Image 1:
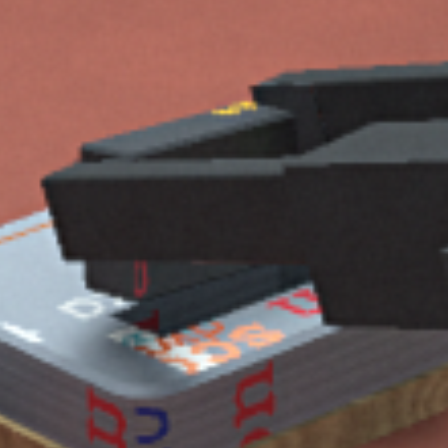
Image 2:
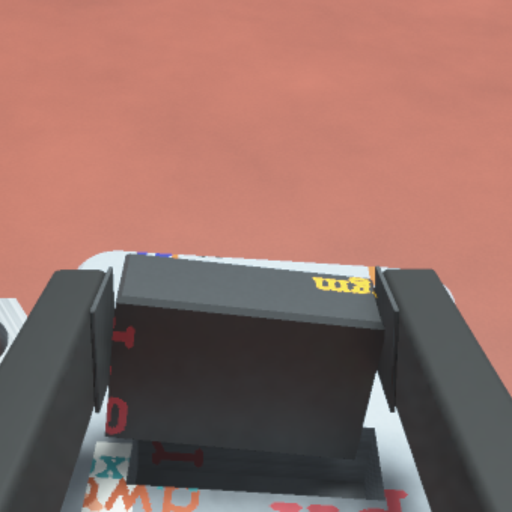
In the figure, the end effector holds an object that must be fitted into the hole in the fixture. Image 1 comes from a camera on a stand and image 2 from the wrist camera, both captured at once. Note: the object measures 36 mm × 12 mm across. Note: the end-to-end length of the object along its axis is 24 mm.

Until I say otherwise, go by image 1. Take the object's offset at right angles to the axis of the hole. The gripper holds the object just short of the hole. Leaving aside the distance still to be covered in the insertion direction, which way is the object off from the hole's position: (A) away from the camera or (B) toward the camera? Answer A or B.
B
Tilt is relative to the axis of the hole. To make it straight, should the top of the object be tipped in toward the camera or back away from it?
It should be tipped 7 degrees in toward the camera.
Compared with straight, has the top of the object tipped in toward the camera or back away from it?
It has tipped 7 degrees back away from the camera.
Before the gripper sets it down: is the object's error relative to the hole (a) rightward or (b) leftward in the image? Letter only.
b
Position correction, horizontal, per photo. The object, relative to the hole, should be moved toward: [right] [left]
Right
